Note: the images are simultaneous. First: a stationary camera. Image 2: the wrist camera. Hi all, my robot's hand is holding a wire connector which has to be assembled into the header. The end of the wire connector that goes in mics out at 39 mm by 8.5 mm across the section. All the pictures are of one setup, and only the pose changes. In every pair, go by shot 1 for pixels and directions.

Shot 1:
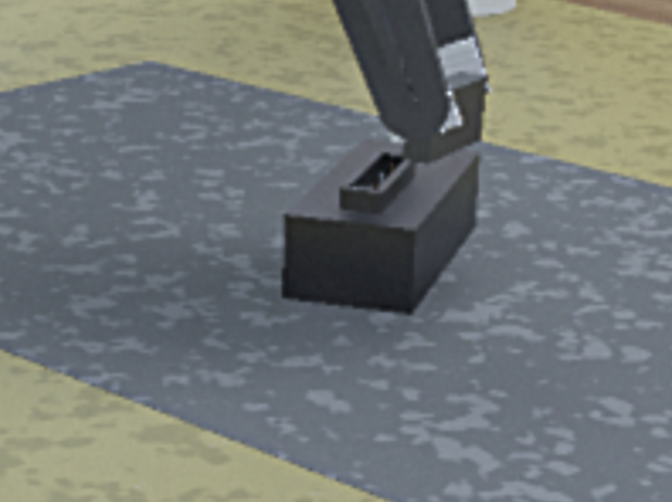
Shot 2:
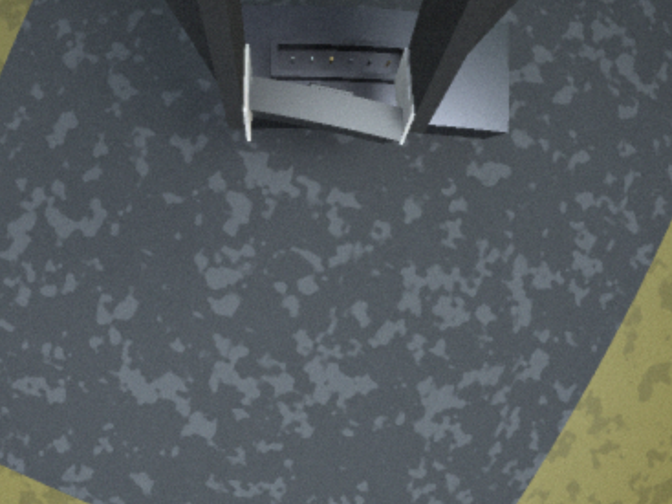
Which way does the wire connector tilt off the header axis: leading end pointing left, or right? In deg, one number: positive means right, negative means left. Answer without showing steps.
-3
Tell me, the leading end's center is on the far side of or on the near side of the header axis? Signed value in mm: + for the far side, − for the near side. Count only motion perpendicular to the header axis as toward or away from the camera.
-11.7
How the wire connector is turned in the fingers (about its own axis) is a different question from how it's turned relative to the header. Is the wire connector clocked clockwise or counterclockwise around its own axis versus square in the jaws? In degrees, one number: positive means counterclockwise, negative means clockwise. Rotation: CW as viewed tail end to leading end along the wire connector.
-11
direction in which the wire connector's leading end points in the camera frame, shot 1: [-0.09, 0.97, 0.21]

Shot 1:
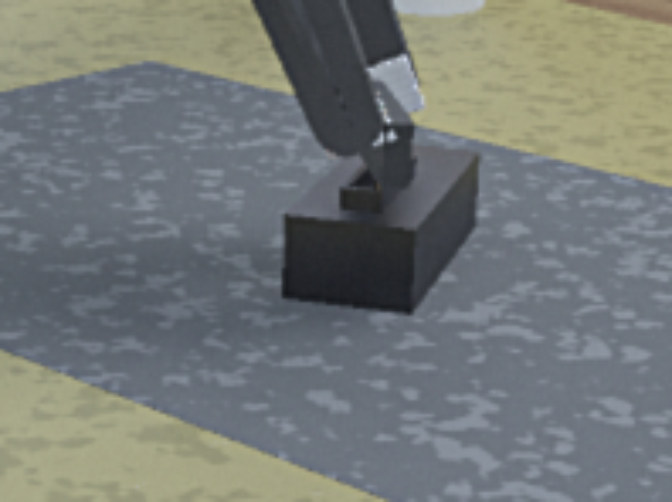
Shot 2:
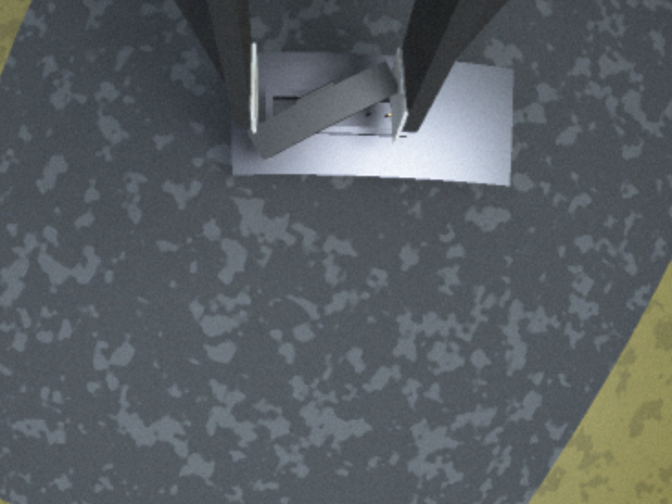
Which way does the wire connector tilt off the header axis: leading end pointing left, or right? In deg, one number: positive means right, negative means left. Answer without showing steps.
-1
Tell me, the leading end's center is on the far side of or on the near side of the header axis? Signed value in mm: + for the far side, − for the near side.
-5.2
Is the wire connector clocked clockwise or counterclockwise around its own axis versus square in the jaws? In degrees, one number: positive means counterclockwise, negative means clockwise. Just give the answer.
29
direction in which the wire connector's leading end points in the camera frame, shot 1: [-0.06, 0.95, 0.31]

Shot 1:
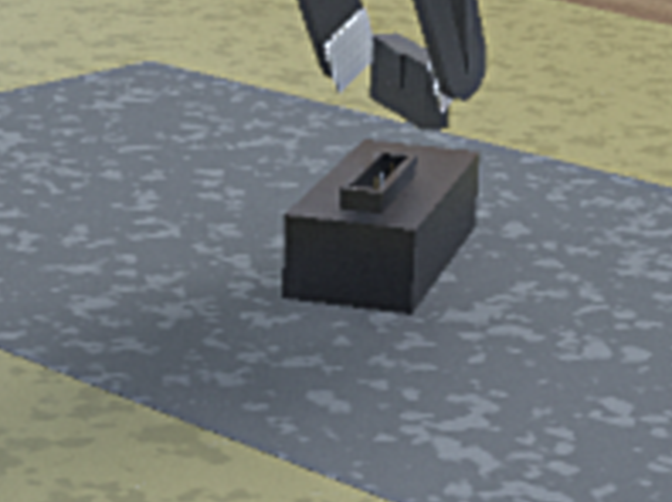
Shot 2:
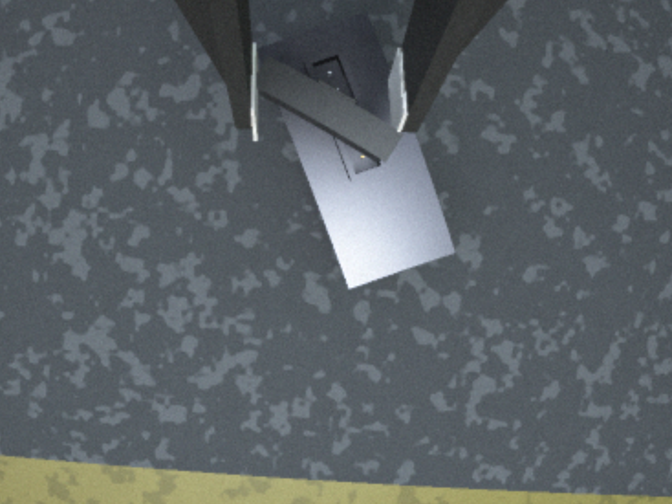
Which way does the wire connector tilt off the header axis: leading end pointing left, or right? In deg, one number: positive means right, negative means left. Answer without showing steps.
0
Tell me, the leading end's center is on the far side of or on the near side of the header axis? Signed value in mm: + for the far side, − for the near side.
-1.9
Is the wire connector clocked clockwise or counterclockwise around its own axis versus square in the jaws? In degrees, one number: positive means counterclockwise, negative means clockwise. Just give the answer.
-30
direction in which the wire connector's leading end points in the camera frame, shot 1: [-0.04, 0.97, 0.24]
